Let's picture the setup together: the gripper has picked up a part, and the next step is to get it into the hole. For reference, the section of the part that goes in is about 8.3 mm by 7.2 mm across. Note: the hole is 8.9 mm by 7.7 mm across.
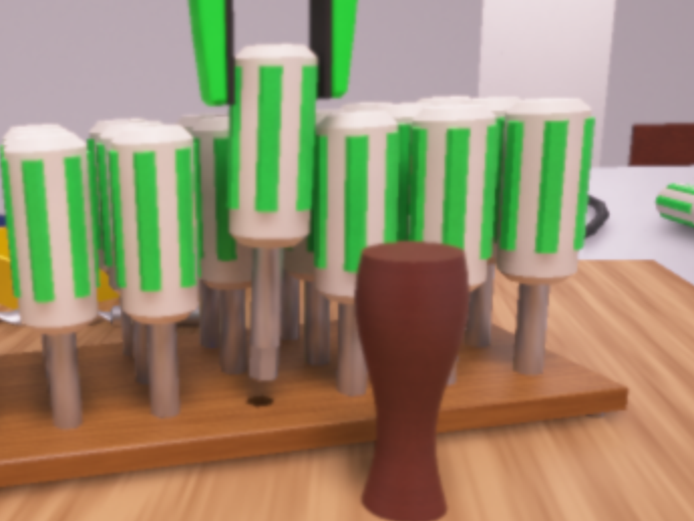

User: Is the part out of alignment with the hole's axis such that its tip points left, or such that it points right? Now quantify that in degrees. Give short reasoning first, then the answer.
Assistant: Tip at (263, 377)
50 mm back along its center line: (269, 201)
If it were straight, that would be at (260, 202)
The difference has a component of 8.7 px right
At about 3.79 px/mm, that's 8.7 / 3.79 = 2.3 mm
Its top leans asin(2.3 / 50) = 3° that way, so its tip points left
Final answer: left, 3°
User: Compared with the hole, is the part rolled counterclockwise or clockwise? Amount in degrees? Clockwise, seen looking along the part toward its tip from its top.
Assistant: Unclear from this view: somewhere between 7° clockwise and 25° counterclockwise. A closer look or another angle would help.
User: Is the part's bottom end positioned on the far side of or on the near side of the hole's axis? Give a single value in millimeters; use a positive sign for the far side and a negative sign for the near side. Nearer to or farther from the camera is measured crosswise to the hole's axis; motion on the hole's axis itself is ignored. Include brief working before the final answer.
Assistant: Tip at (263, 377), hole at (260, 401)
Gap along the axis ≈ 8.6 mm
Pushed straight in, it lands at (263, 405)
Its miss has a component of 4.0 px to the near side
Scale that way ≈ 1.35 px/mm
Offset = 4.0 / 1.35 = 3.0 mm
Final answer: -3.0
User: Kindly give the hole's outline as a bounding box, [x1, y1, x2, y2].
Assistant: [245, 395, 274, 406]
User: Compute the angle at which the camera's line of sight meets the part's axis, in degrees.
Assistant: 71°
